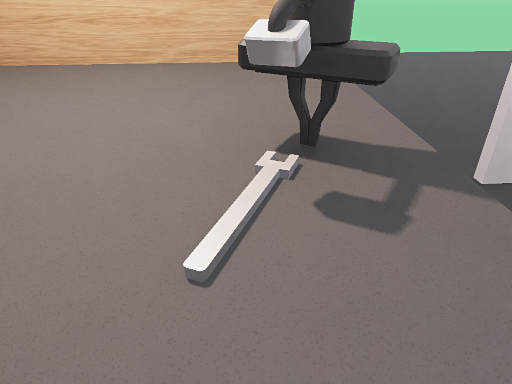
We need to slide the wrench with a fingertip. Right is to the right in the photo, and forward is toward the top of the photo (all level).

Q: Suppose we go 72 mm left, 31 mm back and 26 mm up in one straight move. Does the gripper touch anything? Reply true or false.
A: false
